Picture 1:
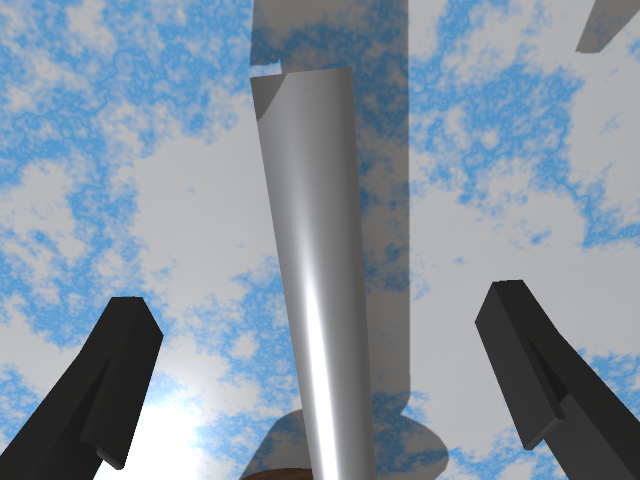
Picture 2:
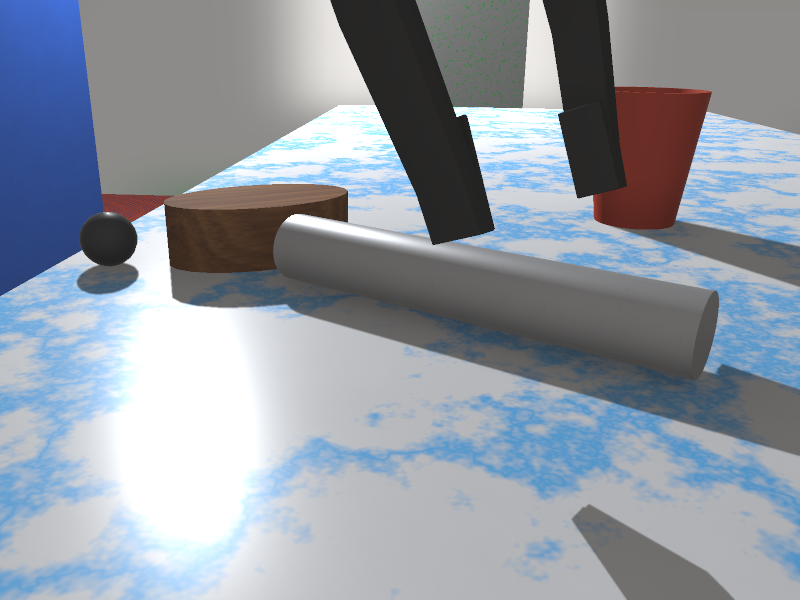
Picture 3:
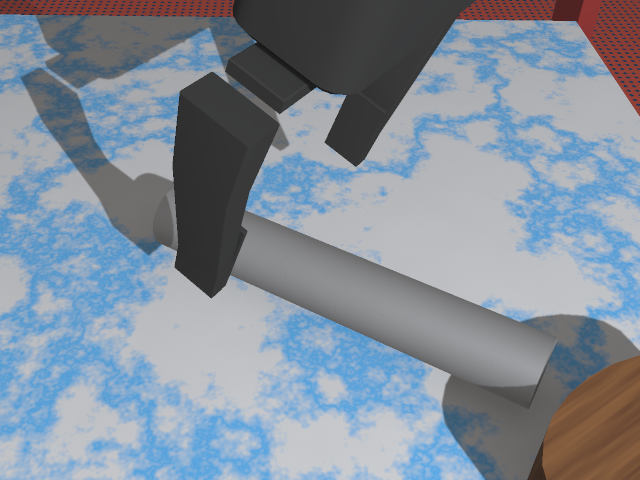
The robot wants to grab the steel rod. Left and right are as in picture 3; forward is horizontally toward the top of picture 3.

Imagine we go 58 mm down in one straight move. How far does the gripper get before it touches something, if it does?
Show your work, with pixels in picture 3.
Path of the gripper's tip: (279, 207) to (280, 291)
Height above the table: 54 mm to -3 mm
After 52 mm, a finger hits the table at (220, 373).
Answer: About 52 mm
